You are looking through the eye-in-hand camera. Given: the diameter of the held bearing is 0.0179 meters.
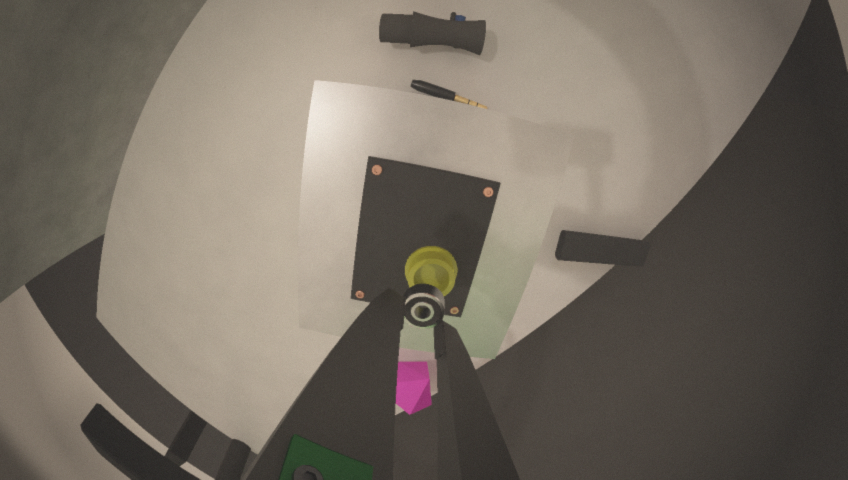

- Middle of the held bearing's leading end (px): [423, 301]
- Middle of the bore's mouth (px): [431, 279]
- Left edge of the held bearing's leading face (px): [402, 301]
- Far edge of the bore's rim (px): [431, 295]
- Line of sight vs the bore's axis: 30°
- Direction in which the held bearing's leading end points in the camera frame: [0.05, -0.36, 0.93]
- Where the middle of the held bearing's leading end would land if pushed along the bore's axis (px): [423, 274]
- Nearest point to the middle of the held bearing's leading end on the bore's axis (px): [432, 307]
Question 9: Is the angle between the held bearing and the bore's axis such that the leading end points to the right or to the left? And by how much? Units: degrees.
Right, 3°
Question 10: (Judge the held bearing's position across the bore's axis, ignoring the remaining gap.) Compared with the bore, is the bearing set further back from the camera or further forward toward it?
Further forward
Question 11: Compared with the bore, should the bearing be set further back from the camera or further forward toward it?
Further back
